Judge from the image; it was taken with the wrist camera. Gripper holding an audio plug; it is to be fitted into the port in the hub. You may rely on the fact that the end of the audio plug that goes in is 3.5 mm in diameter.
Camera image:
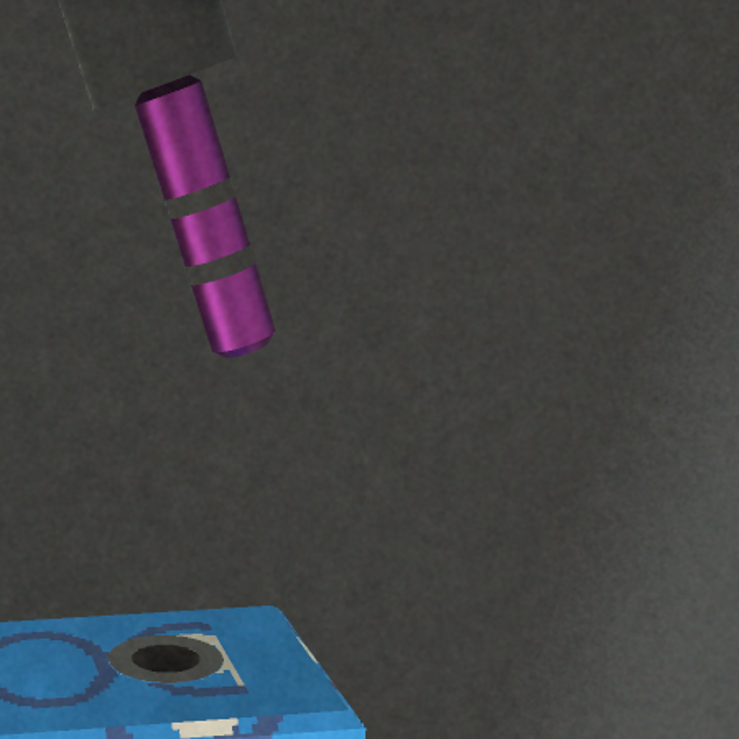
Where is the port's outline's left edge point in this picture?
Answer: [131, 657]
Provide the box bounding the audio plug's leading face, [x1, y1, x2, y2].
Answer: [224, 341, 268, 358]
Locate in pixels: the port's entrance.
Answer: [165, 658]
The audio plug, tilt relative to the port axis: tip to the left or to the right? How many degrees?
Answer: right, 19.0 degrees
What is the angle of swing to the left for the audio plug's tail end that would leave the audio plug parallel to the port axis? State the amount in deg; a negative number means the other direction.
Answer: -19.0
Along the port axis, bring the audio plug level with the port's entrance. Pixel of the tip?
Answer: [233, 678]
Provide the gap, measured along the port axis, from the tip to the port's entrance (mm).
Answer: 19.3 mm
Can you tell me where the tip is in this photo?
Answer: [246, 349]
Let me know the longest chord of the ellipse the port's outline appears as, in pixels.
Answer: 68 px
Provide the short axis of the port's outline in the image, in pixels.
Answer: 28 px
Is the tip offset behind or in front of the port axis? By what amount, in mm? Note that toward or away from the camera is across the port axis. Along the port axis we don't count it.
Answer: in front, 2.5 mm
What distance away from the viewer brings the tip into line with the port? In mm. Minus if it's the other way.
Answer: 2.5
